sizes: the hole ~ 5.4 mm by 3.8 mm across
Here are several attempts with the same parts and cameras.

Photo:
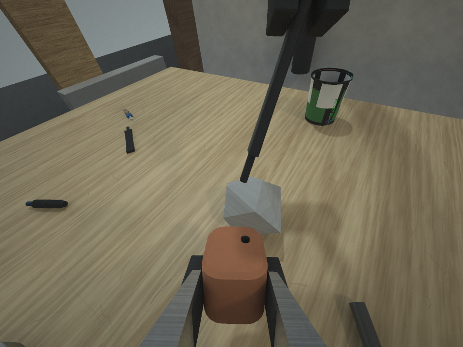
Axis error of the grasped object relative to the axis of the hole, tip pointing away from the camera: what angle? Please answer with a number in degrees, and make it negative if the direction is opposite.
-2
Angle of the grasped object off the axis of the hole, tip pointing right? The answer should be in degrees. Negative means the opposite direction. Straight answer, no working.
-16

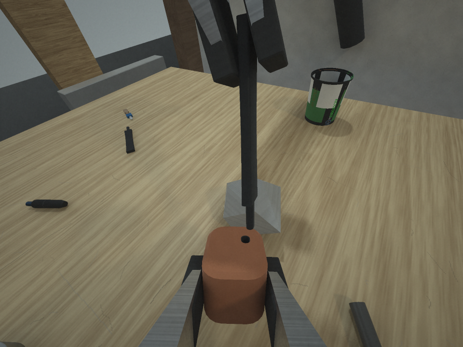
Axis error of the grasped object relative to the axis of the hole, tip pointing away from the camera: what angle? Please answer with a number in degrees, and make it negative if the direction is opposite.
0
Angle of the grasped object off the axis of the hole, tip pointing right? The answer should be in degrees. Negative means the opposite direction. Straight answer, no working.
3

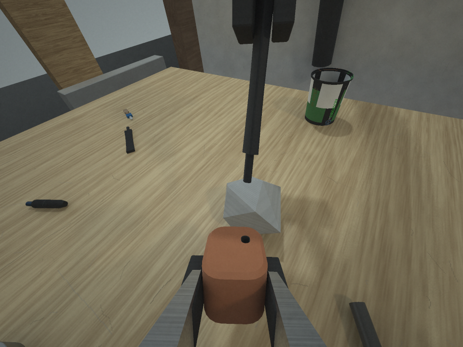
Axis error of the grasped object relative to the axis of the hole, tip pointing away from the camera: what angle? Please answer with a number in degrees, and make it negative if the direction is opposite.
-8
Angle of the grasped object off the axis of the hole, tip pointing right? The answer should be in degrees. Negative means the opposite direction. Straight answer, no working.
-4

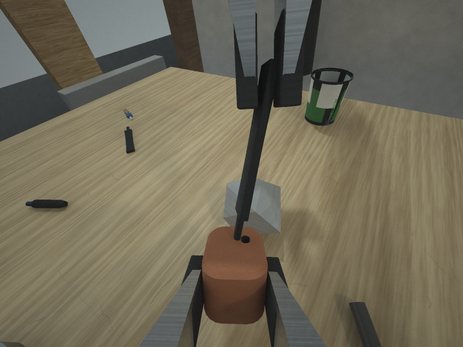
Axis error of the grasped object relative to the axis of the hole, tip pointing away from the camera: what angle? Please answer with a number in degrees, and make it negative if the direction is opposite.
-1
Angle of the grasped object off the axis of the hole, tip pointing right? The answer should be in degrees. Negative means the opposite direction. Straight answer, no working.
-9

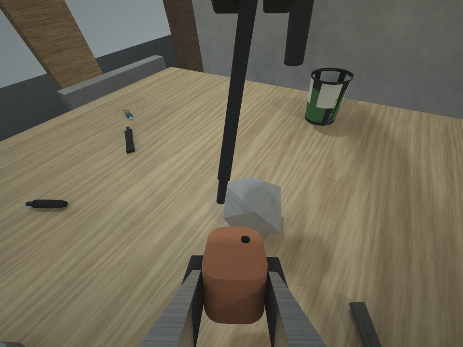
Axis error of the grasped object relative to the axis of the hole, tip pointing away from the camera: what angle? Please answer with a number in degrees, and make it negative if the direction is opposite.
13
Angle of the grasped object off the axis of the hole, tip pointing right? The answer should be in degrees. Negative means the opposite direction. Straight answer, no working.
-8

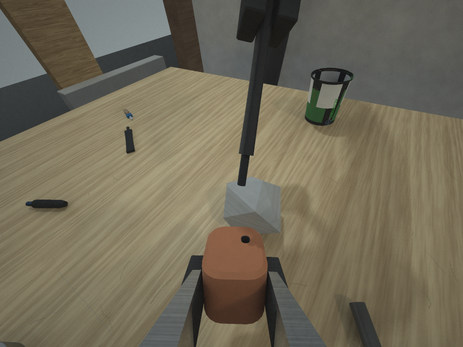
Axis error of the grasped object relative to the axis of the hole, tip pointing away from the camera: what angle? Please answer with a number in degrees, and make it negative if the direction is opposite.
-11
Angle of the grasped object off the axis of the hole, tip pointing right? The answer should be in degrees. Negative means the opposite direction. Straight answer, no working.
-7

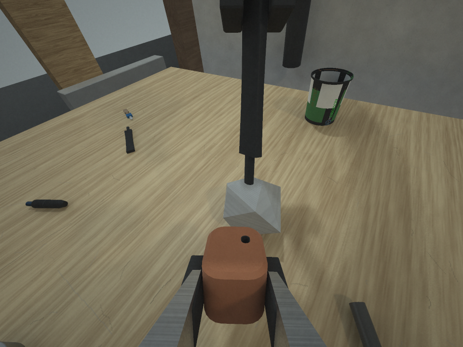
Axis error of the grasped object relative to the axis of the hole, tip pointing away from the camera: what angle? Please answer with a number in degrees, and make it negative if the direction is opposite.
0
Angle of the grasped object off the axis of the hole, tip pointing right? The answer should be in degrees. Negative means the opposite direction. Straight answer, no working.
0

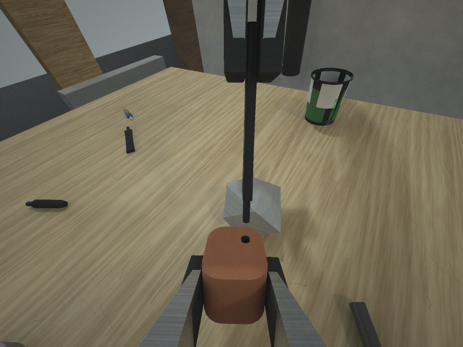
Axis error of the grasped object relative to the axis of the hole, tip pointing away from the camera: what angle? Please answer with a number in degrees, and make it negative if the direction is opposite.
0
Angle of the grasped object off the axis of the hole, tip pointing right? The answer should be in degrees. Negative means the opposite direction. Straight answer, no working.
0
